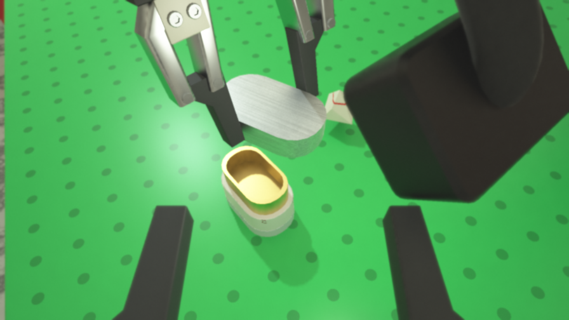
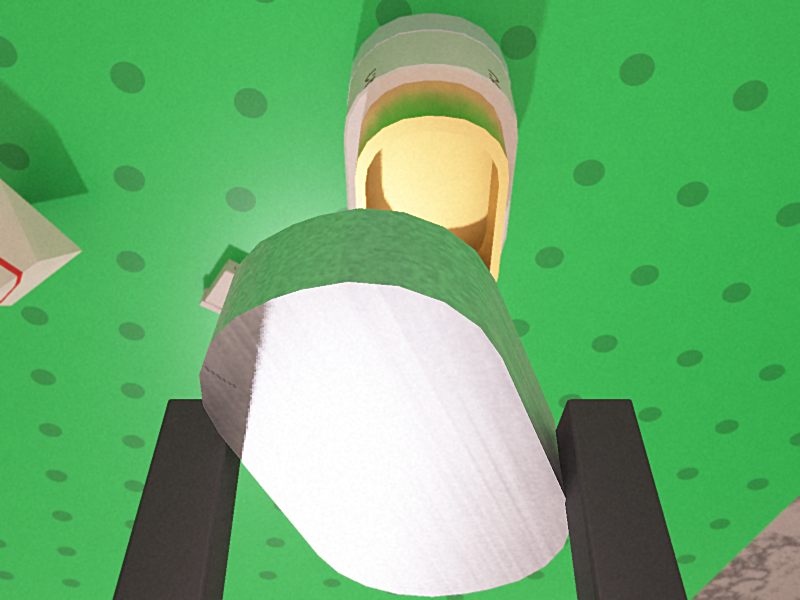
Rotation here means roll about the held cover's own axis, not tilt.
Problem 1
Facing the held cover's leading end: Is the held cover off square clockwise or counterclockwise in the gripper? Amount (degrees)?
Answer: clockwise, 23°
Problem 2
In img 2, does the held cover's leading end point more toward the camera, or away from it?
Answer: away
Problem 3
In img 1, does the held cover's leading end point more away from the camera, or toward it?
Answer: away
